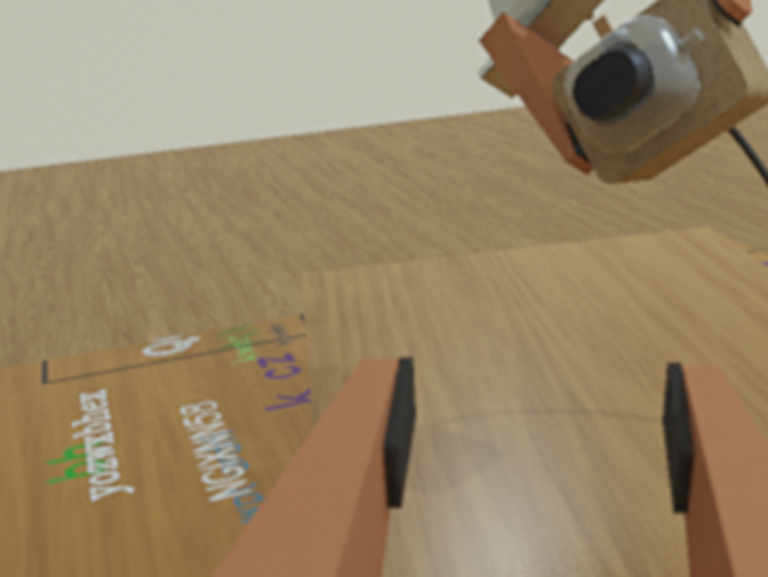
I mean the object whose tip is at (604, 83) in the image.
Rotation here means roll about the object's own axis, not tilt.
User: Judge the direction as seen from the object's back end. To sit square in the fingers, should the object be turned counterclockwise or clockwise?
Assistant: clockwise

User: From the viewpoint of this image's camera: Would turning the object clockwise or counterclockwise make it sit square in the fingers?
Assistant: counterclockwise
